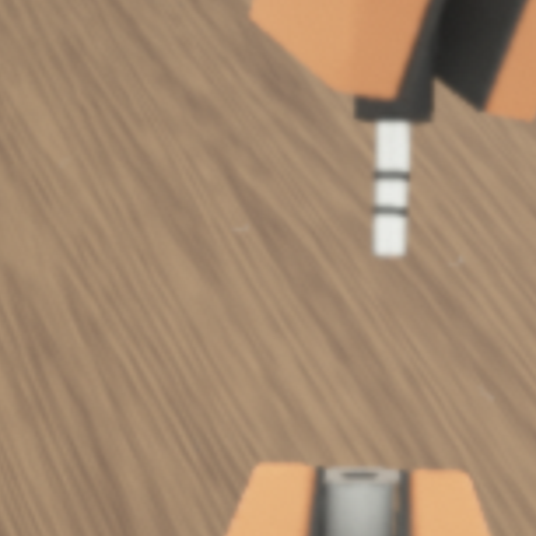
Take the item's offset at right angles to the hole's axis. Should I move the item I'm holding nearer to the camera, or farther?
I should move it farther.

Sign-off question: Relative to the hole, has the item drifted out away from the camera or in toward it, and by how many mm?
In toward the camera, 4 mm

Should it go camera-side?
No.

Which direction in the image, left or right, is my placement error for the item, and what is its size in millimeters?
Right, 3 mm

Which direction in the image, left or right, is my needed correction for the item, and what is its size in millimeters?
Left, 3 mm

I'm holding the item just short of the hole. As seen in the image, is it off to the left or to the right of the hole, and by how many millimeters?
To the right, 3 mm
